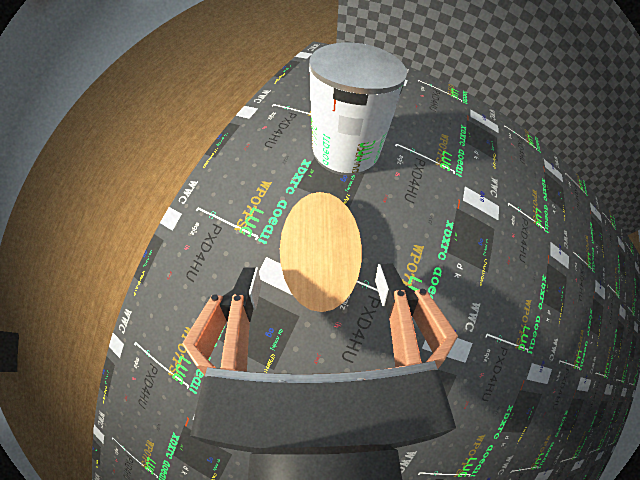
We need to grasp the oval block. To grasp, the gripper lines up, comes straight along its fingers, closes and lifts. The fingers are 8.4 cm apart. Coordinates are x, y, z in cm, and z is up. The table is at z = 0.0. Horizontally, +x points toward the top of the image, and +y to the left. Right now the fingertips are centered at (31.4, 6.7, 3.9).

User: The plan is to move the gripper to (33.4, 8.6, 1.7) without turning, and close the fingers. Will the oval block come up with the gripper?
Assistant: No.

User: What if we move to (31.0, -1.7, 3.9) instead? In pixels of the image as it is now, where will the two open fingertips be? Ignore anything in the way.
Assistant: (377, 280) and (472, 272)

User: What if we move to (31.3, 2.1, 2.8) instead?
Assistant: (323, 279) and (427, 274)
